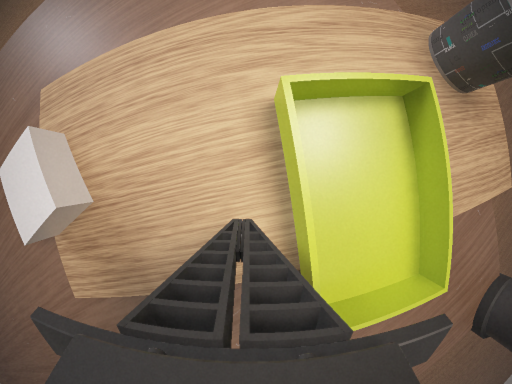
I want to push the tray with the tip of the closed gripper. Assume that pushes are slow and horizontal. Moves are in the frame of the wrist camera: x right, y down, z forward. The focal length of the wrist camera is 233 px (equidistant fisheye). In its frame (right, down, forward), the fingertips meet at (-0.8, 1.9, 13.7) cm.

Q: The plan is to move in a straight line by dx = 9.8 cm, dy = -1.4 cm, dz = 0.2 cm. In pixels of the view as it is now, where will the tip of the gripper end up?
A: (389, 198)

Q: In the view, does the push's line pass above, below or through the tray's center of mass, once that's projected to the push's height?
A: Through it

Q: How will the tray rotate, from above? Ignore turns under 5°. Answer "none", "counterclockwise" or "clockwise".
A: none

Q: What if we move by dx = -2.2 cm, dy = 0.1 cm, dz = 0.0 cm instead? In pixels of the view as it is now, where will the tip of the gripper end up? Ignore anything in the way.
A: (206, 225)

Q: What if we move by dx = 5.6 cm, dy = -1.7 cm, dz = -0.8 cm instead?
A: (338, 194)
